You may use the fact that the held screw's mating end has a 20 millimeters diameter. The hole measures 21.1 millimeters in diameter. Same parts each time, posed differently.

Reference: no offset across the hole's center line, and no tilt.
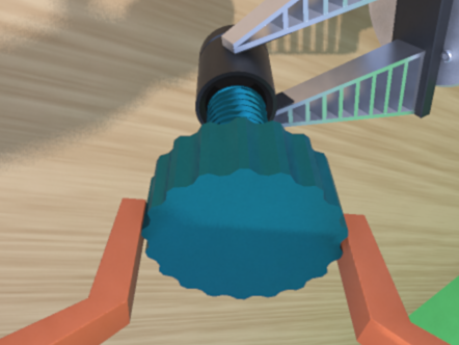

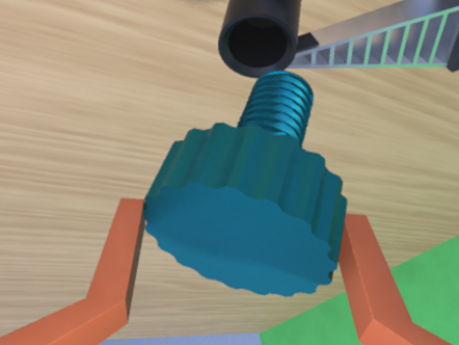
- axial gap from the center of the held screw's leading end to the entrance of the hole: 22.7 mm

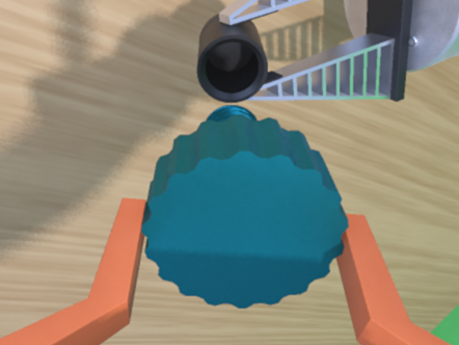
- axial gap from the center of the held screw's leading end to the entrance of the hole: 28.2 mm

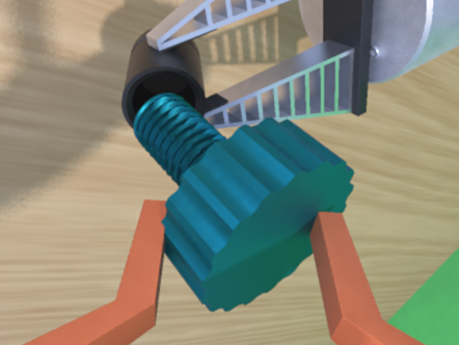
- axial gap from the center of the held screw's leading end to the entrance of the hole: 5.5 mm

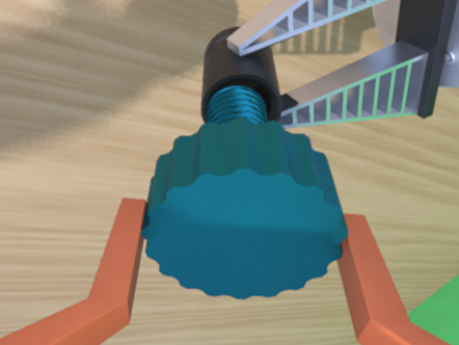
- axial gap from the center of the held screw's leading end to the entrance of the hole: 1.6 mm

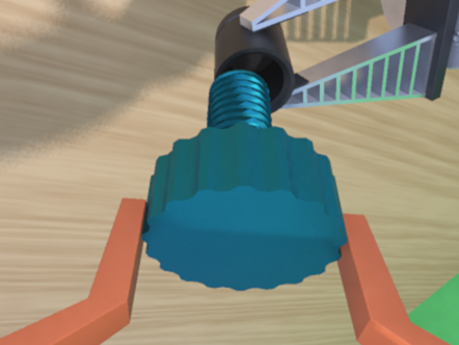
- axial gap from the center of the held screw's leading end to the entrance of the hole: 9.6 mm

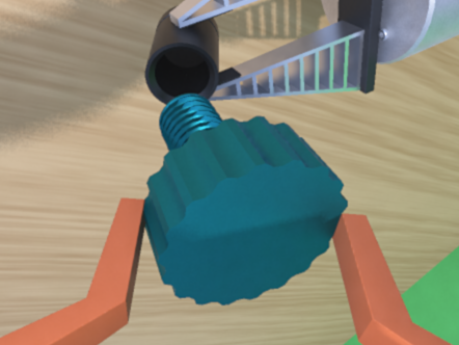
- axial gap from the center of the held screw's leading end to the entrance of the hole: 23.3 mm

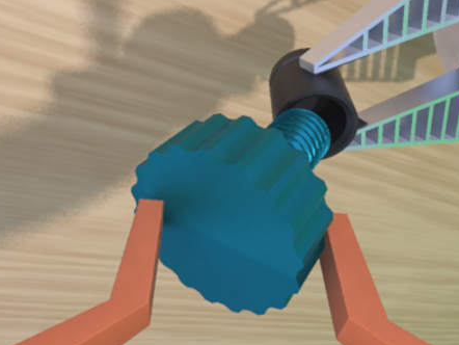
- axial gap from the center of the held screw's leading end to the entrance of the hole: 5.6 mm
